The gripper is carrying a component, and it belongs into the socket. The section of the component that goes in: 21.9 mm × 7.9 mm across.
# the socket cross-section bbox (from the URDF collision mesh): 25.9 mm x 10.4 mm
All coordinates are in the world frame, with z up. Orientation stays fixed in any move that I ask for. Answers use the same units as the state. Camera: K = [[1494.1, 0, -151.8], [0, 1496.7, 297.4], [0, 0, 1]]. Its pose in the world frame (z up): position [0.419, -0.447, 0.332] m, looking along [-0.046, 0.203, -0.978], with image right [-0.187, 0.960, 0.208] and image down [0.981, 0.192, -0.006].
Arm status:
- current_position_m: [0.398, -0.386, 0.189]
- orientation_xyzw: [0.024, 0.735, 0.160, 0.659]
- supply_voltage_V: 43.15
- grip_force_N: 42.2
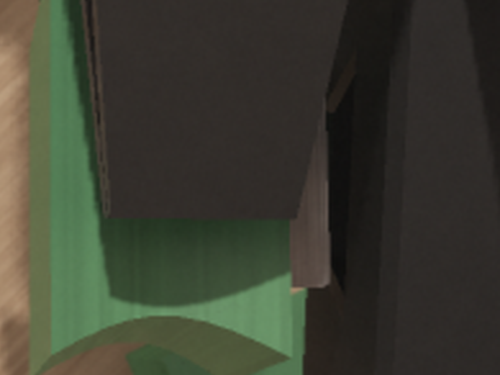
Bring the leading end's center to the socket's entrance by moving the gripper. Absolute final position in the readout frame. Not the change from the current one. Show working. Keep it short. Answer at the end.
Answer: Now at [0.398, -0.386, 0.189]
Move by [-0.002, 0.007, -0.009]
x: 0.398 - 0.002 = 0.396
y: -0.386 + 0.007 = -0.379
z: 0.189 - 0.009 = 0.180
Answer: [0.396, -0.379, 0.180]
